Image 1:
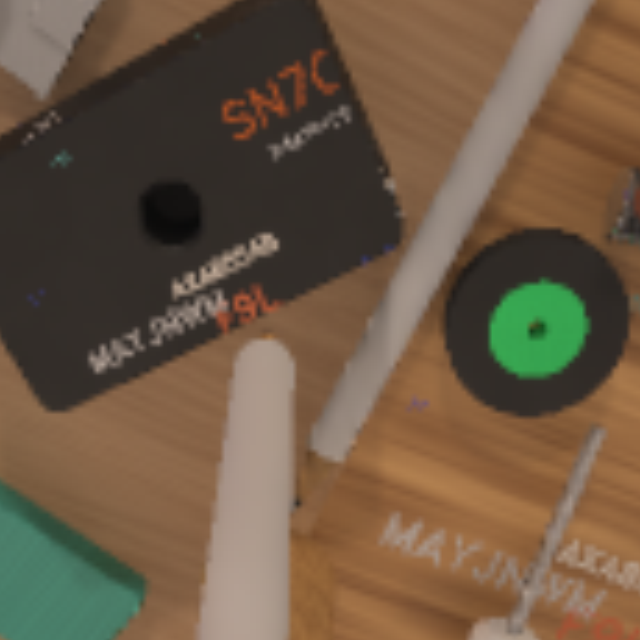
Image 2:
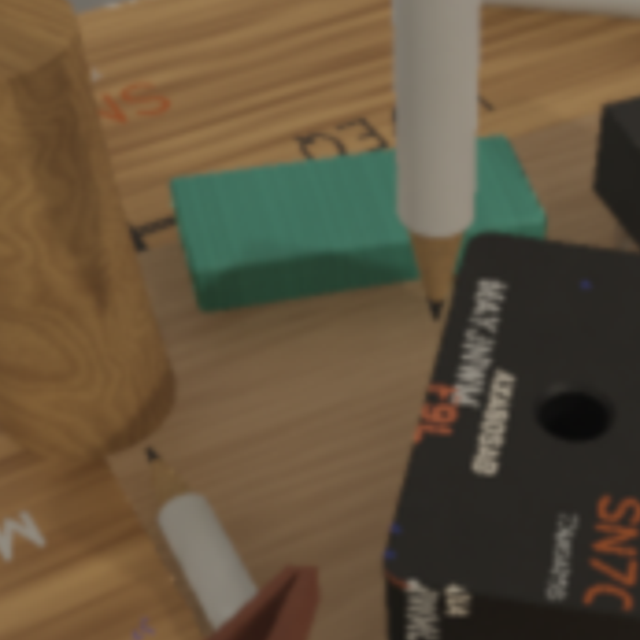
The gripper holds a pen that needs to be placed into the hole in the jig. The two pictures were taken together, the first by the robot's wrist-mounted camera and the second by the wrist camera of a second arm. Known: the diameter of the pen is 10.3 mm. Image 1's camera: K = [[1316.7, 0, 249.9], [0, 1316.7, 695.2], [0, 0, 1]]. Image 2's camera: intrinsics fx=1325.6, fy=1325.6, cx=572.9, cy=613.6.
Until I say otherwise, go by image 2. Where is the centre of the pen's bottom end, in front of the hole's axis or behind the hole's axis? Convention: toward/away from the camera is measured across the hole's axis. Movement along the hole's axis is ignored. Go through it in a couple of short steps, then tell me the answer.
Image 2: leading end at (435, 318), hole at (574, 411)
Image 1: leading end at (266, 333), hole at (171, 217)
Let g be the gap along the axis, d the offset away from image 2's camera, and s the offset to the right in image 2
s ≈ -22.7 mm
In image 2 it looks 11.1 mm out along the axis: 0.7 g + 0.72 d + 0.05 s = 11.1
In image 1 it looks 23.2 mm across the axis (right is positive): -0.59 d - 0.81 s = 23.2
Solving: g = 25.9 mm, d = -8.2 mm
Answer: in front

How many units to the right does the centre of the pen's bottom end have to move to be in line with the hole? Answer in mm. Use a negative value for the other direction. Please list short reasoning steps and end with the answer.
Leading end at (435, 318), hole at (574, 411)
Gap along the axis ≈ 26.2 mm
Pushed straight in, it lands at (436, 438)
Its miss has a component of 136.4 px to the left
Scale that way ≈ 6.0 px/mm
Offset = 136.4 / 6.0 = 22.7 mm
Answer: +22.7
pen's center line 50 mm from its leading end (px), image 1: (258, 435)
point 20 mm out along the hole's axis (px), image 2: (585, 322)
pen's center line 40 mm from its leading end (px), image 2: (436, 73)
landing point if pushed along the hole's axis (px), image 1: (269, 292)

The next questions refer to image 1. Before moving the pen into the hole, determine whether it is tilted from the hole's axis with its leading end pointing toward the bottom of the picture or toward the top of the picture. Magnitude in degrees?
0°
